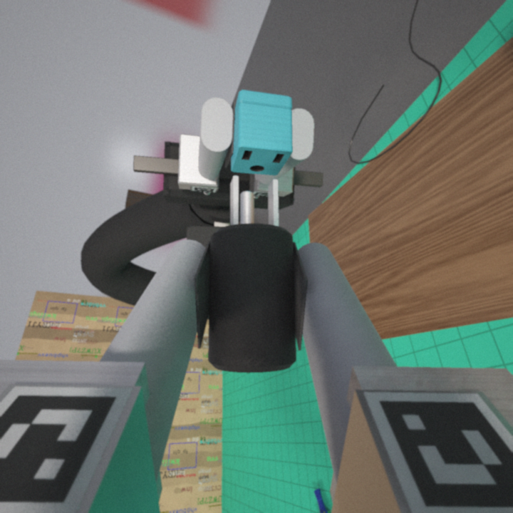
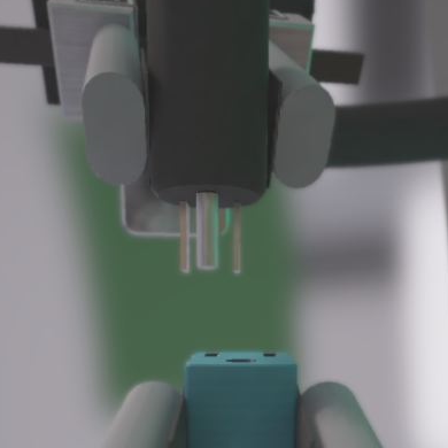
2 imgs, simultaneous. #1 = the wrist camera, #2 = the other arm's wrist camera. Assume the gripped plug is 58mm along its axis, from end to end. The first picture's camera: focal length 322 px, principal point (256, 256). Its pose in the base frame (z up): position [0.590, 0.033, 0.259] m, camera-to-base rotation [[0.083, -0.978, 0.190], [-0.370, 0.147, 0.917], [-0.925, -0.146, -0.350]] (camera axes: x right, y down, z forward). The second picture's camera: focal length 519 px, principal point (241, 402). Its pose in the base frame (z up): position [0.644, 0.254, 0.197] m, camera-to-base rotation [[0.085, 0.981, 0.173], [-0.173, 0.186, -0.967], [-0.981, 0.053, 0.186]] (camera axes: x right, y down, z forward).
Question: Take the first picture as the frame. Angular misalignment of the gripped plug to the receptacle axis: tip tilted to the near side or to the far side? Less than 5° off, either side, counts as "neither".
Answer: neither
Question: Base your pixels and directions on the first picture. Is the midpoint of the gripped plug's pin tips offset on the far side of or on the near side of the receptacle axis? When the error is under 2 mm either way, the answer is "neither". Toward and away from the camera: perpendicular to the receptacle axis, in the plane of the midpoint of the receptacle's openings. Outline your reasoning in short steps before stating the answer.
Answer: The first picture: tip at (250, 186), receptacle at (260, 162)
The second picture: tip at (209, 271), receptacle at (241, 357)
Let g be the gap along the axis, d the offset away from the first picture's camera, and s the offset to the right in the first picture
s ≈ -3.5 mm
In the first picture it looks 7.9 mm out along the axis: 0.9 g + 0.43 d + 0.01 s = 7.9
In the second picture it looks 20.4 mm out along the axis: 0.99 g - 0.1 d + 0.02 s = 20.4
Solving: g = 18.6 mm, d = -20.5 mm
Final answer: near side
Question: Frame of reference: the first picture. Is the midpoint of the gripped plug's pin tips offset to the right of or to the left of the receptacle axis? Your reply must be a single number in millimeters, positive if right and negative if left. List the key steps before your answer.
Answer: Tip at (250, 186), receptacle at (260, 162)
Gap along the axis ≈ 18.5 mm
Pushed straight in, it lands at (250, 136)
Its miss has a component of 9.2 px left
Scale that way ≈ 2.64 px/mm
Offset = 9.2 / 2.64 = 3.5 mm
Final answer: -3.5
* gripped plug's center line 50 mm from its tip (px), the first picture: (251, 338)
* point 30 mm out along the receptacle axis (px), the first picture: (259, 233)
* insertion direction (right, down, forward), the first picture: [0.00, -0.99, 0.16]
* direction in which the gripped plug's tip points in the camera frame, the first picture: [-0.01, -0.99, 0.17]
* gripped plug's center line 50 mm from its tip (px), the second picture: (208, 37)
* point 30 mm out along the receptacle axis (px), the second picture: (241, 204)
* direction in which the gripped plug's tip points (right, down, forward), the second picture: [-0.01, 0.98, 0.17]
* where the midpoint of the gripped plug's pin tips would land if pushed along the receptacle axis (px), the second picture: (210, 349)
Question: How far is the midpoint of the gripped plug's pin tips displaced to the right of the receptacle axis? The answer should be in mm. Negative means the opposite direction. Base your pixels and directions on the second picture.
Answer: -6.9
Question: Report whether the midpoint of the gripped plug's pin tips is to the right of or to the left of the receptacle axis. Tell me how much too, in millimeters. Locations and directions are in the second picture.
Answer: left, 6.9 mm
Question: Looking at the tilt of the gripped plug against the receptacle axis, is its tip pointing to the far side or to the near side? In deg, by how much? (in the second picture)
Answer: near side, 1°
